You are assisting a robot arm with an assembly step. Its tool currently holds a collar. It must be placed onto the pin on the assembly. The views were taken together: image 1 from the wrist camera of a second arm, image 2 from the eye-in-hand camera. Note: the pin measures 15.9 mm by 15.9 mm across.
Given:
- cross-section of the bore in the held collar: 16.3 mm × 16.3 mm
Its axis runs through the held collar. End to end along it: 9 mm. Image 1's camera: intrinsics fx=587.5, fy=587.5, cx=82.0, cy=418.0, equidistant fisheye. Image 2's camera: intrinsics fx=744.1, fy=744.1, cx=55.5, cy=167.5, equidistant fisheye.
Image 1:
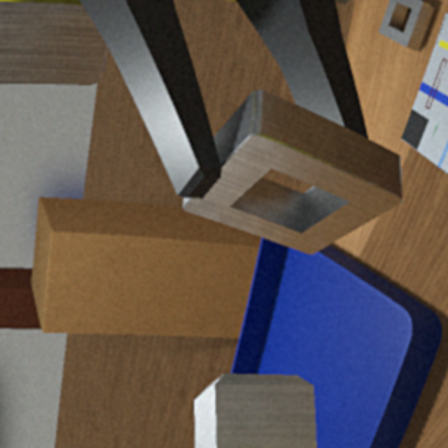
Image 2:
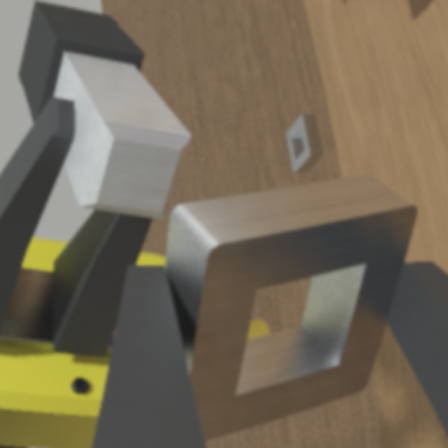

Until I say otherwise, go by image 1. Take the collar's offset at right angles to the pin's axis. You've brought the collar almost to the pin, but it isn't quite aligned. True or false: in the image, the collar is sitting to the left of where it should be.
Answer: False

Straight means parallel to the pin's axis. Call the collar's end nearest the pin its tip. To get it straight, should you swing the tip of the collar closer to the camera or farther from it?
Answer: farther

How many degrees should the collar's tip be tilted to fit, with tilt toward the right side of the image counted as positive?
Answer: 10°

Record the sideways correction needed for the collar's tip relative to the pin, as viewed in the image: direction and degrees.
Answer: Right, 10°

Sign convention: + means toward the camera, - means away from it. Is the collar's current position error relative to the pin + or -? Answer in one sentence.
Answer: The error is -.

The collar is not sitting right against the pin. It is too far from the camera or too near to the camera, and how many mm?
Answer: Too far from the camera, by 3.3 mm.
